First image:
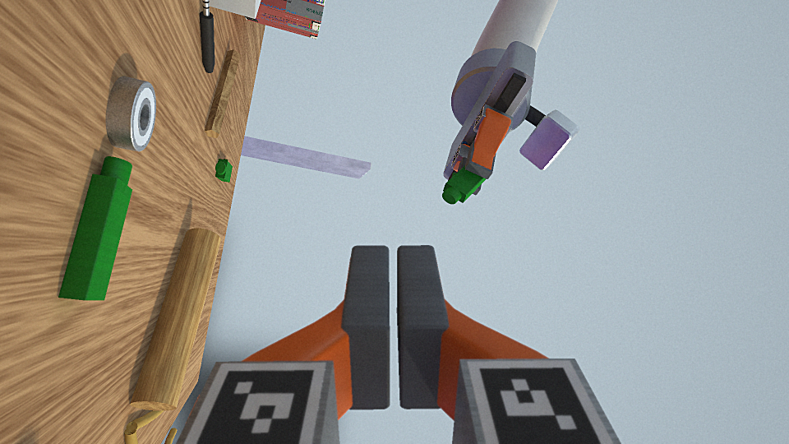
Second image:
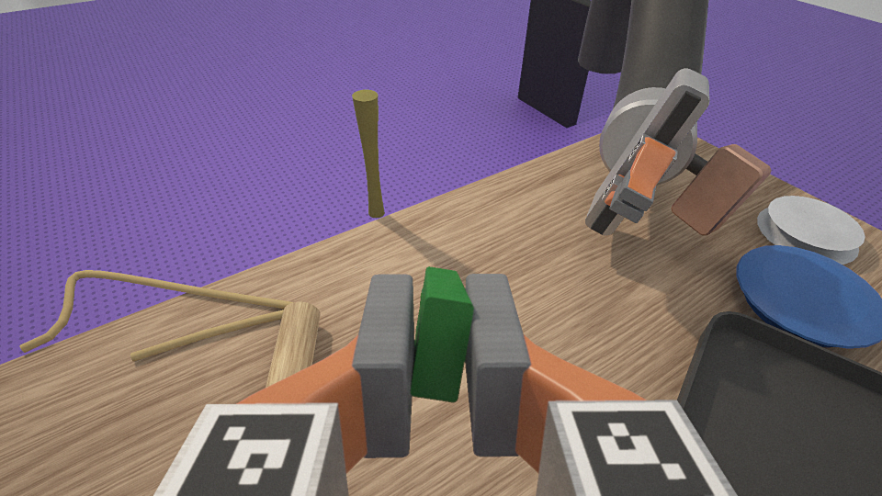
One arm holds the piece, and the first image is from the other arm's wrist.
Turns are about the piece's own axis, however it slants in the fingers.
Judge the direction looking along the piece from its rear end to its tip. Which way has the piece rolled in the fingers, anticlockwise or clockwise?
Clockwise
